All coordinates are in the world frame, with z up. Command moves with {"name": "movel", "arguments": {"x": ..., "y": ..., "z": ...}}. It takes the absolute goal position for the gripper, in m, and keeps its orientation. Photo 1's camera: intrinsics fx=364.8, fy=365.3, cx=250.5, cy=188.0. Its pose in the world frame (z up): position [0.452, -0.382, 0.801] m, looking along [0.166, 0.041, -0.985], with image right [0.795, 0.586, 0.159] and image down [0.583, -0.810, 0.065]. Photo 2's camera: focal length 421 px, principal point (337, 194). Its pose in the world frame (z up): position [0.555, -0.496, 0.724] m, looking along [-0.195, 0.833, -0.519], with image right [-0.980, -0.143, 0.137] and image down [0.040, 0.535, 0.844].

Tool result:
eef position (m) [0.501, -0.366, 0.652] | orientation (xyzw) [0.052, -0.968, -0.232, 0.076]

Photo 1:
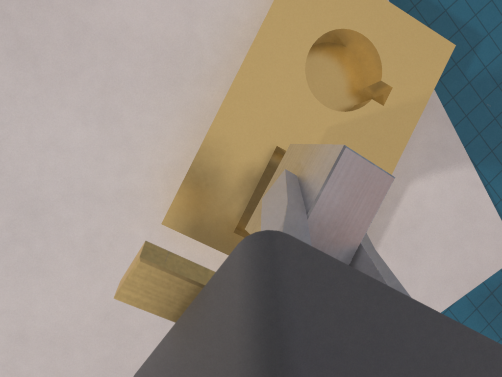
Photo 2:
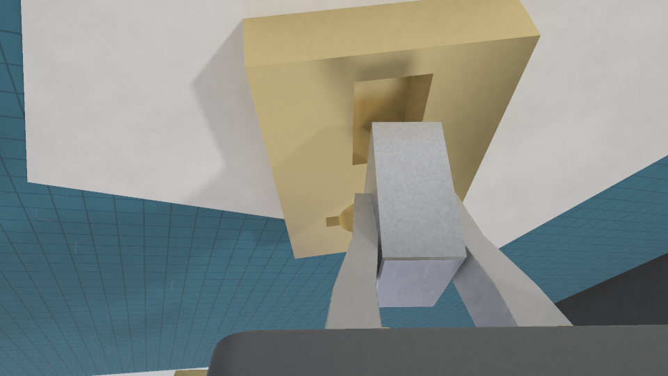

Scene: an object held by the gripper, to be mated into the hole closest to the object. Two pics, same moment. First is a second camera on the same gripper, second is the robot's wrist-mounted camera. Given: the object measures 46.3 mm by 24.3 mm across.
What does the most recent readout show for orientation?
[0.052, -0.968, -0.232, 0.076]
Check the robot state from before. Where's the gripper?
[0.501, -0.366, 0.652]
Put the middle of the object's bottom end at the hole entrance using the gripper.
{"name": "movel", "arguments": {"x": 0.503, "y": -0.369, "z": 0.636}}
